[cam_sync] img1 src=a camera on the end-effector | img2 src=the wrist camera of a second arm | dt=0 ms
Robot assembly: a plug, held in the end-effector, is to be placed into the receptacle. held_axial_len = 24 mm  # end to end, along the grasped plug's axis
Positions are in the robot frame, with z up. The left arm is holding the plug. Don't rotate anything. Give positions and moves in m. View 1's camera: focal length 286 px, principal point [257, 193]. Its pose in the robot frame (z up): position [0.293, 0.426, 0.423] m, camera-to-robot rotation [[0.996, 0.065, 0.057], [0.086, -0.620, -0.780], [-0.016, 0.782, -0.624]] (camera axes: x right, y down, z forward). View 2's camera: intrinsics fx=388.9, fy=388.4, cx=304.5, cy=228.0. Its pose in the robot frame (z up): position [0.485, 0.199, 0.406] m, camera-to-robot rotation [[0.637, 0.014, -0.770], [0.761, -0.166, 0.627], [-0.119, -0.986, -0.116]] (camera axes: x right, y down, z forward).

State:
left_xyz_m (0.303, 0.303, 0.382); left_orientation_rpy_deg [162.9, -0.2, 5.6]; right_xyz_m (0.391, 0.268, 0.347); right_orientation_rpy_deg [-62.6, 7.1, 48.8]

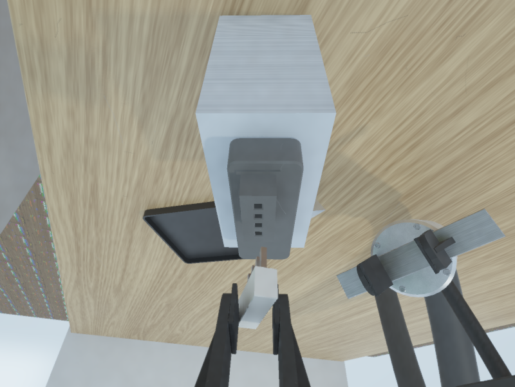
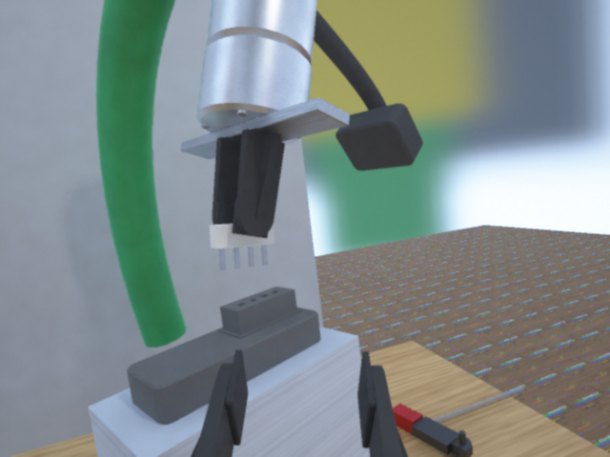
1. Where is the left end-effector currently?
(0.303, 0.303, 0.382)
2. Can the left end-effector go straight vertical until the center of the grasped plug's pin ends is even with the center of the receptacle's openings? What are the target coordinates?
(0.303, 0.303, 0.363)
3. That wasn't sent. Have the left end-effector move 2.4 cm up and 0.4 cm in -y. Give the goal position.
(0.303, 0.299, 0.406)
